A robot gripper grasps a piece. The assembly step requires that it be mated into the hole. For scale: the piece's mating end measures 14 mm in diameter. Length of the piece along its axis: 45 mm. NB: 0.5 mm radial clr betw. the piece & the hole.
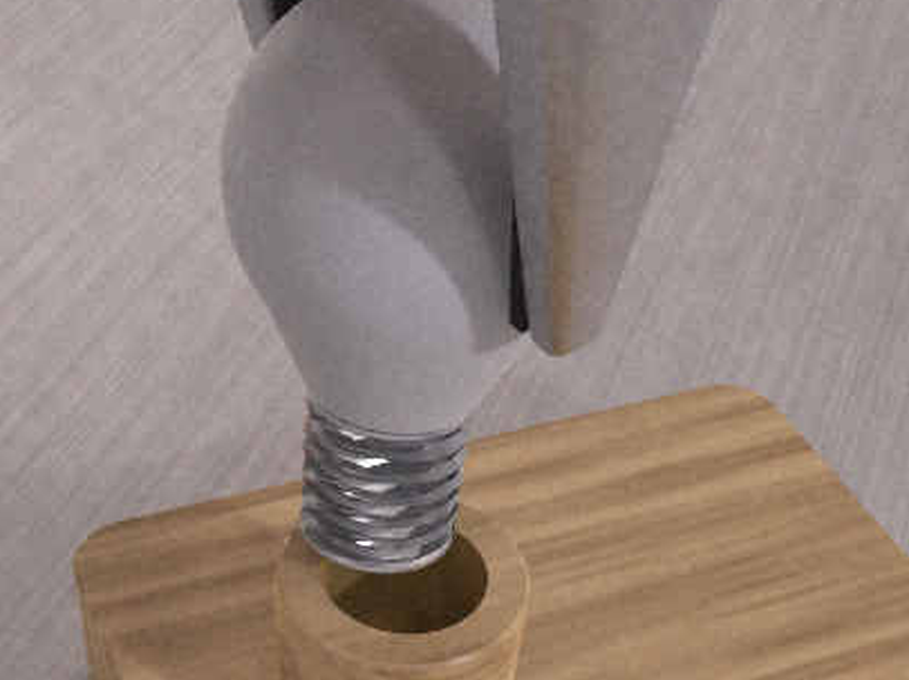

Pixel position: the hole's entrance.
(404, 572)
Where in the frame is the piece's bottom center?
(376, 530)
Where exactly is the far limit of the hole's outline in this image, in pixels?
(408, 515)
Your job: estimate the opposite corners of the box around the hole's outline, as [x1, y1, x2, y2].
[320, 515, 487, 634]
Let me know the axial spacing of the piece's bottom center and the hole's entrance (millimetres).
3 mm
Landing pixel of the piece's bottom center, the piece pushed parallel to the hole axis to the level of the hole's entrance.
(374, 553)
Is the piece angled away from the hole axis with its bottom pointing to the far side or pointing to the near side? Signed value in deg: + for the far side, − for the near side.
-9
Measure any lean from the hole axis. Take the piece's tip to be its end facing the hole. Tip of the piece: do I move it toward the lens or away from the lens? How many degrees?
Away from the lens, 9°
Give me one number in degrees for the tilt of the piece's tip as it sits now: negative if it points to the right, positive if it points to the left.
+2°
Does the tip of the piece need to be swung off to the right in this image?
Yes.
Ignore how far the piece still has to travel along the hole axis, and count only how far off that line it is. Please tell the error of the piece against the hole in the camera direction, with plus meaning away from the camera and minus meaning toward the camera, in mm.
+2 mm
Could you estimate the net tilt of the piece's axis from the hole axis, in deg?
9 degrees
